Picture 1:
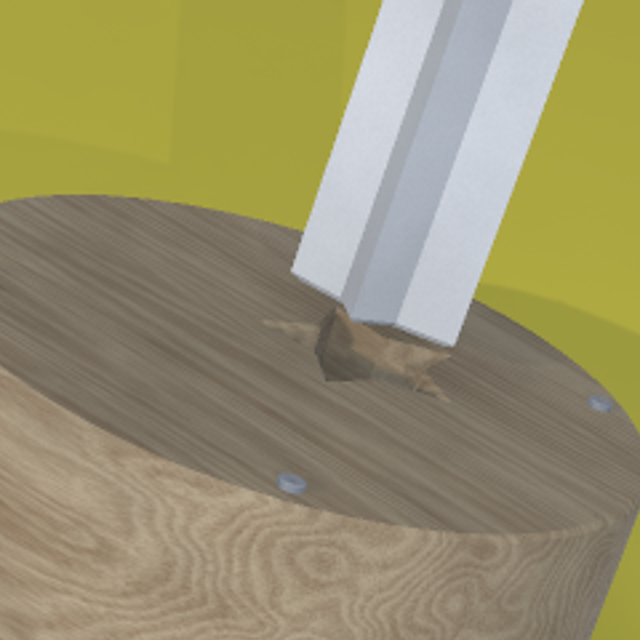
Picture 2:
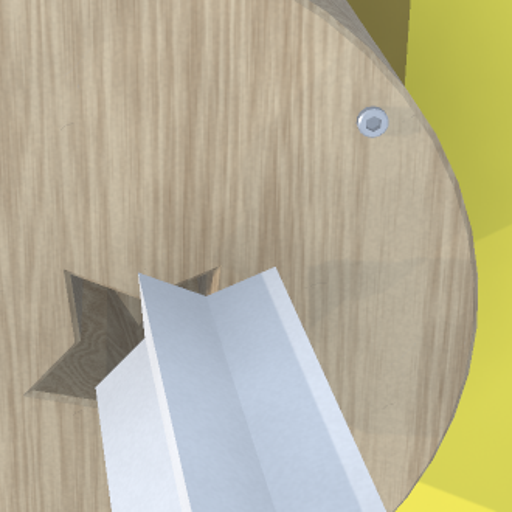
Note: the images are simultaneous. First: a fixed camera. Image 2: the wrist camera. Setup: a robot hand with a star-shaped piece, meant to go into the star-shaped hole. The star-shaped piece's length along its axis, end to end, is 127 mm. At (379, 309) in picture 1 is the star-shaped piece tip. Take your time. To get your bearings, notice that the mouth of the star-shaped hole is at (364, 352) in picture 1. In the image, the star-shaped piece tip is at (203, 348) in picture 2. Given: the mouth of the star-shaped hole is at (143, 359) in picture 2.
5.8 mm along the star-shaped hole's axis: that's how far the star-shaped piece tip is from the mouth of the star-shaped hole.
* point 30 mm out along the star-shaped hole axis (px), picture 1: (406, 219)
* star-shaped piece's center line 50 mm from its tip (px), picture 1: (460, 84)
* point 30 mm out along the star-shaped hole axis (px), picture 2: (148, 466)
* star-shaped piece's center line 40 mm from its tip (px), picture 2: (247, 499)
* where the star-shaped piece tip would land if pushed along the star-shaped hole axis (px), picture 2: (200, 330)
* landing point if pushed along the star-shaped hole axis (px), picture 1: (372, 334)
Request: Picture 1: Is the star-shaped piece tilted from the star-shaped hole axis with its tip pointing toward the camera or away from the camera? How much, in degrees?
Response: toward, 4.4°
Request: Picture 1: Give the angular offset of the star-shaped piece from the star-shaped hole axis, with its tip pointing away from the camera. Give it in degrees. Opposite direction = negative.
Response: -4.4
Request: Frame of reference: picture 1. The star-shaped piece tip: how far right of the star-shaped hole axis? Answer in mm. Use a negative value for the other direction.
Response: +0.4
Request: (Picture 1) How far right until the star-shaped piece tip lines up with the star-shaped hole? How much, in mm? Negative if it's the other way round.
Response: -0.4
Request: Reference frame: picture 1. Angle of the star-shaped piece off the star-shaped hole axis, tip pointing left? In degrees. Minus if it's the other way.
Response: +2.3
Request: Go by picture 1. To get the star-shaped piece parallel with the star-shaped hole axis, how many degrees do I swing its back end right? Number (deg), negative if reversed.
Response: -2.3
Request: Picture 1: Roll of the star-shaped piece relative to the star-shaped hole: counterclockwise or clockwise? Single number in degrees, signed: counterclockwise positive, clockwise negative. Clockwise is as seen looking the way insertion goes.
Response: -1.4
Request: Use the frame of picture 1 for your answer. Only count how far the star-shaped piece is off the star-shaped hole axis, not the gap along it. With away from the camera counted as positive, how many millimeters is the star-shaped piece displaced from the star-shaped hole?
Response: 12.1 mm
